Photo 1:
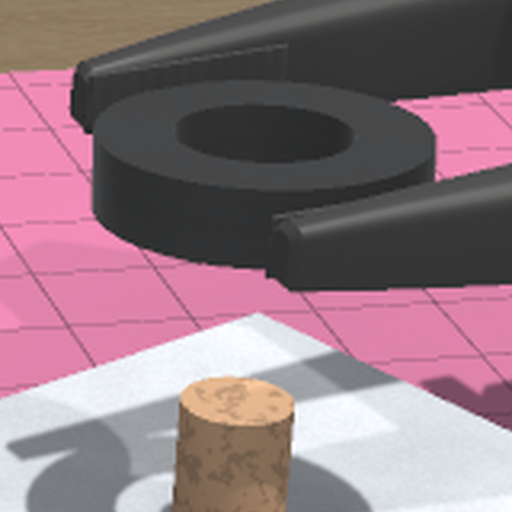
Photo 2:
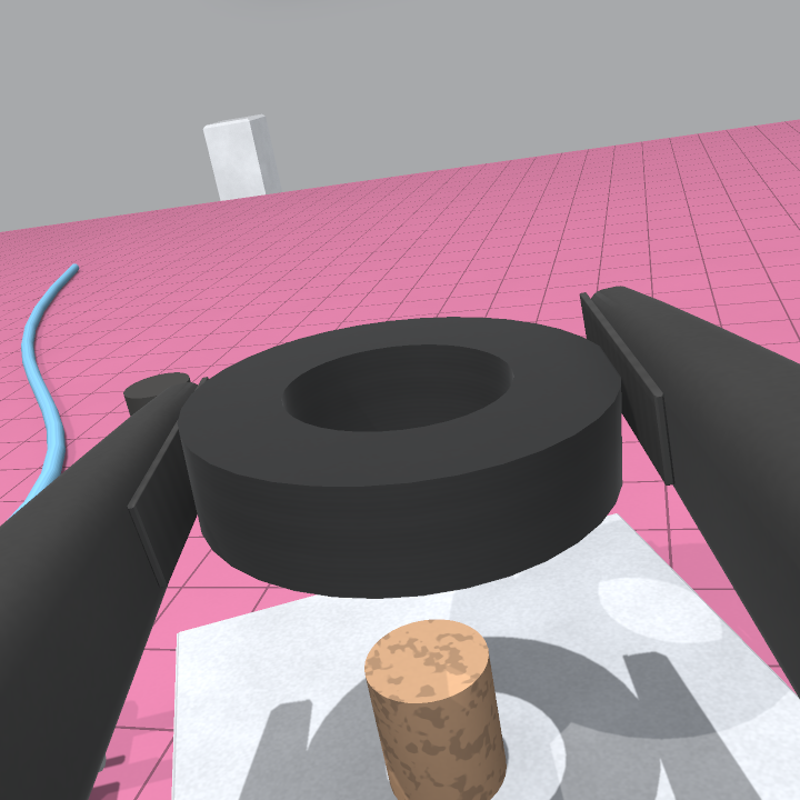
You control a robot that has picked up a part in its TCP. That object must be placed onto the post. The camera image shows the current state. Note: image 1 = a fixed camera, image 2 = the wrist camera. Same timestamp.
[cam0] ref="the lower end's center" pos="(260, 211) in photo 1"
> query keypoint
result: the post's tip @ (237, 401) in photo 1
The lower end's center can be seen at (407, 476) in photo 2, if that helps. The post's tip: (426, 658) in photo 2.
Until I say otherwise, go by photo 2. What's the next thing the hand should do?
Tilt the part's top 3.5 degrees to the left, pivoting on its lower end. Then slide it straight on.
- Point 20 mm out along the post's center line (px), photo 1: (247, 276)
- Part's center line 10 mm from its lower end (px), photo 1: (263, 146)
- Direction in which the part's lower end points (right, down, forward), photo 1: [0.00, 0.94, 0.34]
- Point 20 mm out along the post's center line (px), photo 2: (401, 530)
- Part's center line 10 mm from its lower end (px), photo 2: (398, 398)
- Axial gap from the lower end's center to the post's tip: 28.8 mm
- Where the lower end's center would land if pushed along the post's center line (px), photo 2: (444, 671)
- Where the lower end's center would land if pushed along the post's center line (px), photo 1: (246, 391)
